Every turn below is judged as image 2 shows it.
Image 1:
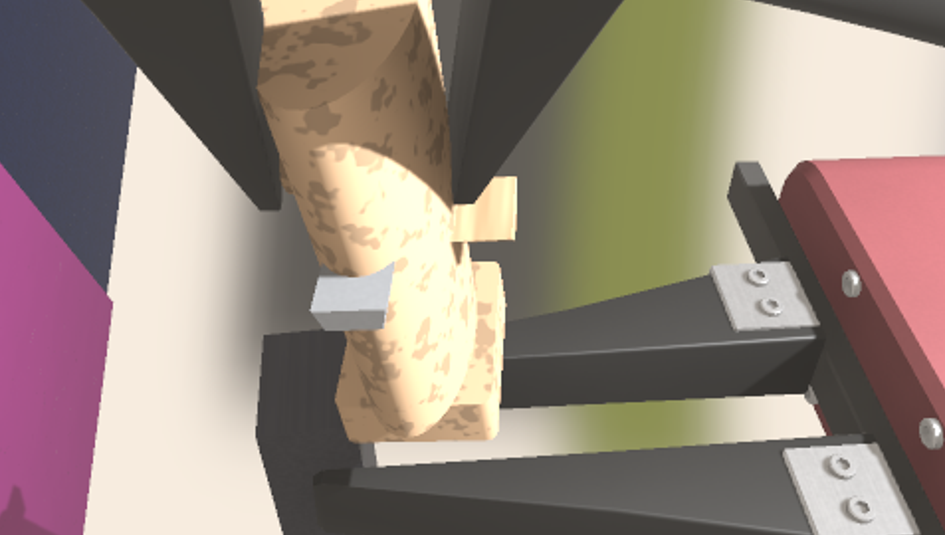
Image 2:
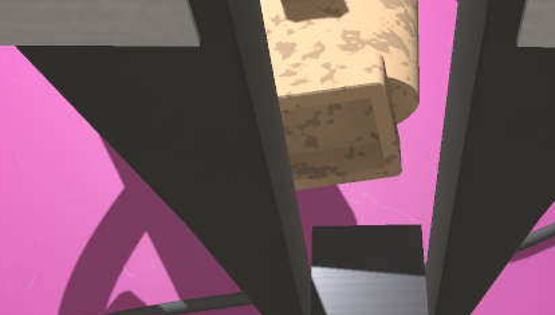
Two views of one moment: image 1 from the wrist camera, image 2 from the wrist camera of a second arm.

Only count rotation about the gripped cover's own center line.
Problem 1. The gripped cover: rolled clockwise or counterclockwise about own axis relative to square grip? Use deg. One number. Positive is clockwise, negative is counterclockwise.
-10
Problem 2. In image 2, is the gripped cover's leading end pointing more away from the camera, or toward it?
toward
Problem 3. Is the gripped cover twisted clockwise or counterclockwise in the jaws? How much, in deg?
10 degrees counterclockwise
